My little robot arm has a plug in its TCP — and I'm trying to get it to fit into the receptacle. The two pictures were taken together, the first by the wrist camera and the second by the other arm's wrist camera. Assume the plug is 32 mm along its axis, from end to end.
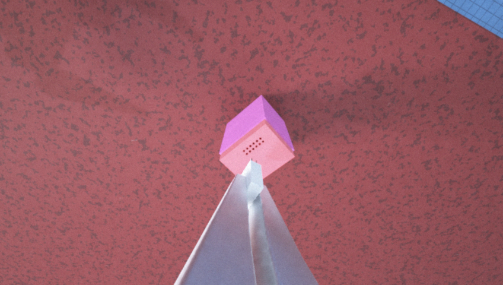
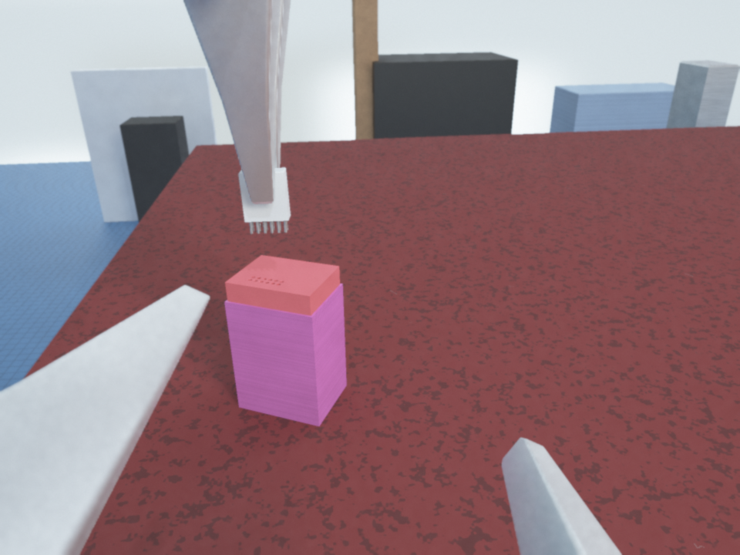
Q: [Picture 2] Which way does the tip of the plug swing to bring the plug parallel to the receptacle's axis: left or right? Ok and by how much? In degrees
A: Left, 1°
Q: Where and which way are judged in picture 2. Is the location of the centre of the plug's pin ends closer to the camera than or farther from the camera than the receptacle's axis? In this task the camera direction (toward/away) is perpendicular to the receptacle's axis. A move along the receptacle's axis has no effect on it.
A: Closer
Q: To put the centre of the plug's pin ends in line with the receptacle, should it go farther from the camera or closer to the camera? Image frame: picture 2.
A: Farther
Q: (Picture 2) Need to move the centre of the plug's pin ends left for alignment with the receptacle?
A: Yes
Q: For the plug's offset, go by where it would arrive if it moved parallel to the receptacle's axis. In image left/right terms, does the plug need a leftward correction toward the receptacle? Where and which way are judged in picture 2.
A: Yes
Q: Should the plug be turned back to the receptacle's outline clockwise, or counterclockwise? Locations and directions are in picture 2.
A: clockwise
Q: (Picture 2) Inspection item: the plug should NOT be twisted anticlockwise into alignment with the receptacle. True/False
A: True
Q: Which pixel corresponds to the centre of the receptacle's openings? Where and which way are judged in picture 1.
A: (253, 146)
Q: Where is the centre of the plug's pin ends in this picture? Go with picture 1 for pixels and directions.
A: (247, 169)
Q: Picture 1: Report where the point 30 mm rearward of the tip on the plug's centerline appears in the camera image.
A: (248, 196)
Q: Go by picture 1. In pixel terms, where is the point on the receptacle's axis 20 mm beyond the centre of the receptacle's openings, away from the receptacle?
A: (253, 158)
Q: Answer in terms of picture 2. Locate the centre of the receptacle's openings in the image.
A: (265, 280)
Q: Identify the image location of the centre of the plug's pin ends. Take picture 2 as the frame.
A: (269, 231)
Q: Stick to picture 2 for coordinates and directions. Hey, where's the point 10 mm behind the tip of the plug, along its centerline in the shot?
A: (267, 213)
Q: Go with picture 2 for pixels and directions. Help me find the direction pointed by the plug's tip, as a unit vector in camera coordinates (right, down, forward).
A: [0.04, 0.90, 0.43]
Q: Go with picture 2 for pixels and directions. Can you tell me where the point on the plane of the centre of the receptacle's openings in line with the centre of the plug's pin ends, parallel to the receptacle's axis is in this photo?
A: (274, 282)
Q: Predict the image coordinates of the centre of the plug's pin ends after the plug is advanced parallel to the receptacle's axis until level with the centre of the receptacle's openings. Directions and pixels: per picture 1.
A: (248, 149)
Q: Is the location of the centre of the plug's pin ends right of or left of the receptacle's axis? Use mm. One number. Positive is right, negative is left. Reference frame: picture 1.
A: -4.2
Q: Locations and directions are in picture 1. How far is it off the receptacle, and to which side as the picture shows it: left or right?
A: 4.2 mm to the left
